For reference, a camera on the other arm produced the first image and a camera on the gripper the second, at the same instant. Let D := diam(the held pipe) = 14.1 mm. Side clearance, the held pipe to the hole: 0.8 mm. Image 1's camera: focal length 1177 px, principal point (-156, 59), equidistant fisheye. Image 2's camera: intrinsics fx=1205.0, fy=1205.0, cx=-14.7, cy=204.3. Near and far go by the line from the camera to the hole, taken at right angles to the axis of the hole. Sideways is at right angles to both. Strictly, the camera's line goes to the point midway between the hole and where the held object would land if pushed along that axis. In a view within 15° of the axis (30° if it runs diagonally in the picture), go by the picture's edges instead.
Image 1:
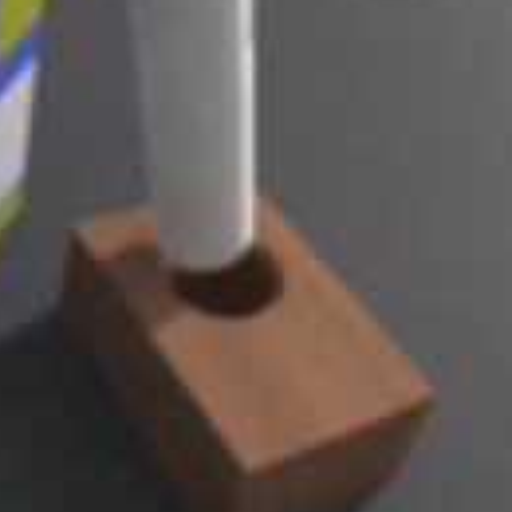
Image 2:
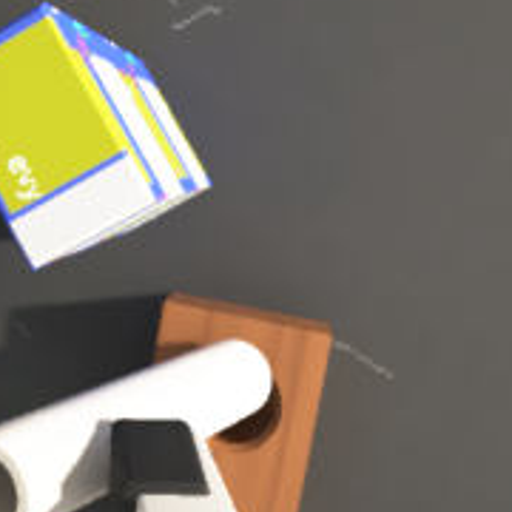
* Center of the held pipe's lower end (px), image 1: (203, 230)
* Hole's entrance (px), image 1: (223, 273)
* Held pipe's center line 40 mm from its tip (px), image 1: (190, 15)
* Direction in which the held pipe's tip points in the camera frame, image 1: [0.25, 0.73, 0.64]
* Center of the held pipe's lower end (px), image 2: (232, 377)
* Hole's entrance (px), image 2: (232, 404)
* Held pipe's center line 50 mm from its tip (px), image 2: (118, 430)
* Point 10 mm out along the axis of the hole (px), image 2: (228, 415)
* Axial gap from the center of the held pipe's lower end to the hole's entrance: 3.5 mm
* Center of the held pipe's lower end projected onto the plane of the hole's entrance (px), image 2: (233, 374)
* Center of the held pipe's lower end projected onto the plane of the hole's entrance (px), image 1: (198, 248)

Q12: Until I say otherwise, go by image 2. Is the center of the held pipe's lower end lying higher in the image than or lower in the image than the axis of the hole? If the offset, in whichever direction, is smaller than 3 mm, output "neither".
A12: Higher

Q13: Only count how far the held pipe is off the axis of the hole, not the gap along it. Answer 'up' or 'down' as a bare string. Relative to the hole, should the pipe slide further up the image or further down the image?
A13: down

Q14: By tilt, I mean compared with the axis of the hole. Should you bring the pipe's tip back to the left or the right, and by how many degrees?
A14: The left, 16°

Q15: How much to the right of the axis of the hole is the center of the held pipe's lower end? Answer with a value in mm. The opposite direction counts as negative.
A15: +0.3

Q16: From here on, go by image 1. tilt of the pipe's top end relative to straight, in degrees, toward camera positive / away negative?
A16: +13°
